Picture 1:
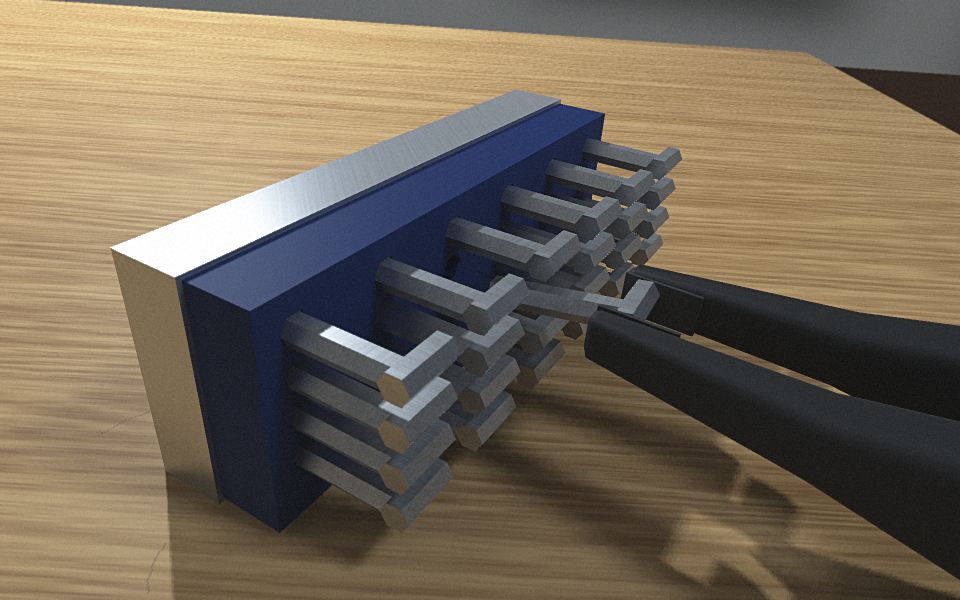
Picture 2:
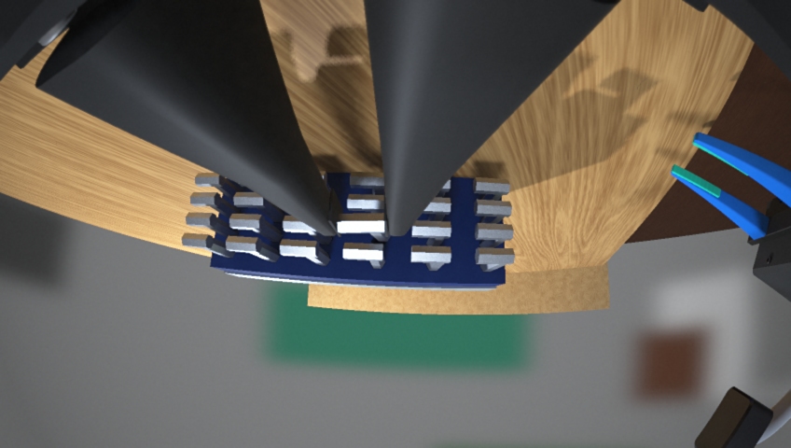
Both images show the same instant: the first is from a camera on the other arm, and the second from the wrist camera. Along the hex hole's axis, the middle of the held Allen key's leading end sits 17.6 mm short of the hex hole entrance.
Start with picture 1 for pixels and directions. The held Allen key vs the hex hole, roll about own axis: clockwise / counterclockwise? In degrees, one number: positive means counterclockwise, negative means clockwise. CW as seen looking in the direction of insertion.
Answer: +2
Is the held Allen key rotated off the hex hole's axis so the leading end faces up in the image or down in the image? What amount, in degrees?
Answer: Down, 8°
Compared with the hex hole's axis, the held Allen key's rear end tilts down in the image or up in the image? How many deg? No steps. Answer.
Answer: Up, 8°
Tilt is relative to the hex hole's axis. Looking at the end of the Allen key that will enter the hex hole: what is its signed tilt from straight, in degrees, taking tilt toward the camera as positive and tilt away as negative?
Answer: -2°
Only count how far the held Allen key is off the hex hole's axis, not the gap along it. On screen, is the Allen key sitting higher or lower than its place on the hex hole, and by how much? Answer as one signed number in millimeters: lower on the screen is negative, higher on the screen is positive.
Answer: -2.0 mm
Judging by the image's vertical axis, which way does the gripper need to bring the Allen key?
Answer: Up
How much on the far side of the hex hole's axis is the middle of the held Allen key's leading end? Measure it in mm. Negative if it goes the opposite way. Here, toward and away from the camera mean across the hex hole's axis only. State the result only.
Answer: -3.1
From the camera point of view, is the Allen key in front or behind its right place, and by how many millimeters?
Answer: In front, 3.1 mm
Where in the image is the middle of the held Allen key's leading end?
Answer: (492, 289)
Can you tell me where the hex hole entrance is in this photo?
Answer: (452, 268)
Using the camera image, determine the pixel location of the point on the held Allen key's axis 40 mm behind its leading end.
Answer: (616, 314)
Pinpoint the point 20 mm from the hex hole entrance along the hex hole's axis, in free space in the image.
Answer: (505, 287)
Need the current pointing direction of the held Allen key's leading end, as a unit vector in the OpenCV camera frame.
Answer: [-0.88, -0.18, 0.45]
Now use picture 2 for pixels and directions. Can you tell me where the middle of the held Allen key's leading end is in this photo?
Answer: (383, 234)
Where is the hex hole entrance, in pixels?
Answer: (378, 240)
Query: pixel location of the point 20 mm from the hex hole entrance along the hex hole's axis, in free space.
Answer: (376, 233)
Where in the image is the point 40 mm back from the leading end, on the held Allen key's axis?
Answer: (375, 224)
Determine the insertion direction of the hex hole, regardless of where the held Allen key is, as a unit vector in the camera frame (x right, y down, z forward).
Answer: [0.00, 0.27, 0.96]
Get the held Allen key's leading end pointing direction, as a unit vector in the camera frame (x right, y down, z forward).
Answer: [0.05, 0.15, 0.99]
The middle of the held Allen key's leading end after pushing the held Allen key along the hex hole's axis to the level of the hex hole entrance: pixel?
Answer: (384, 241)
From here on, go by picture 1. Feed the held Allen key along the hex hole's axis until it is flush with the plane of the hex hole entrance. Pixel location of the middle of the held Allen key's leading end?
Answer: (446, 272)
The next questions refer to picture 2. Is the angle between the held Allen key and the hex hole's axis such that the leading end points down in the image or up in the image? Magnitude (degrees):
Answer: Up, 7°
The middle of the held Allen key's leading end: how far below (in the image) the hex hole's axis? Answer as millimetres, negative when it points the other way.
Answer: +0.2
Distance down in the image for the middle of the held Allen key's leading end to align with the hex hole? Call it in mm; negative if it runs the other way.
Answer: -0.2
